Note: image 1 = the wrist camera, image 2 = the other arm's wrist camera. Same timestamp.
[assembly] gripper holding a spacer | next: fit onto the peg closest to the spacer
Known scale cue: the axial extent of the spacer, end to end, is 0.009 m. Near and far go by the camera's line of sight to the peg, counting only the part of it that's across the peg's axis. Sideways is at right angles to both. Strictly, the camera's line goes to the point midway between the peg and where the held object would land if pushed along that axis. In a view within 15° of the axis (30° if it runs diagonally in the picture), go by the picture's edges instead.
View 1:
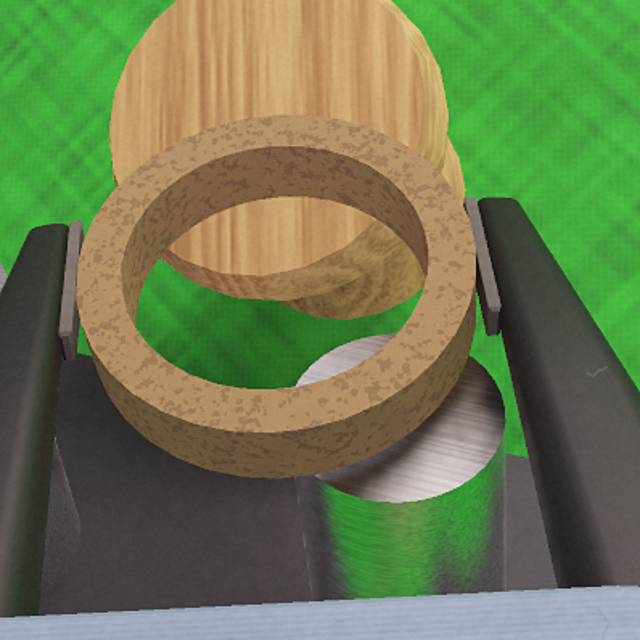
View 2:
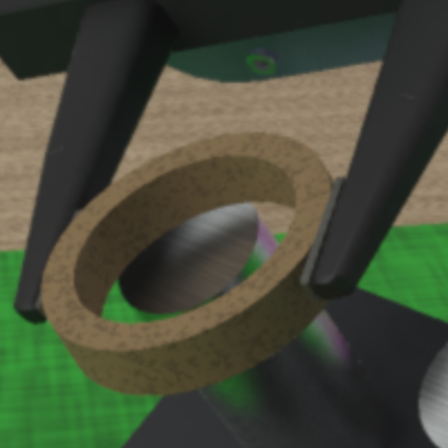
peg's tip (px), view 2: (187, 250)
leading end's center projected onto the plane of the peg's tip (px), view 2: (228, 309)
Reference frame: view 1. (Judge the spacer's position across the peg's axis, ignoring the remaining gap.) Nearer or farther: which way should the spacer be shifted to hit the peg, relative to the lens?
Nearer
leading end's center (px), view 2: (209, 283)
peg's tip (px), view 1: (394, 413)
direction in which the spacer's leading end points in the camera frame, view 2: [0.40, 0.69, 0.60]
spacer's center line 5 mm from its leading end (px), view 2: (194, 256)
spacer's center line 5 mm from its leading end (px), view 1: (276, 281)
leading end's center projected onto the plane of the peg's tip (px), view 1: (286, 346)
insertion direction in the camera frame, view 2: [0.45, 0.58, 0.68]
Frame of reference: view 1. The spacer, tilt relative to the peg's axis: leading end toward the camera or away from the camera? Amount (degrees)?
away, 8 deg
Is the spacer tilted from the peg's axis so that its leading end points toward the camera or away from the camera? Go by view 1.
away
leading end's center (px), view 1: (281, 308)
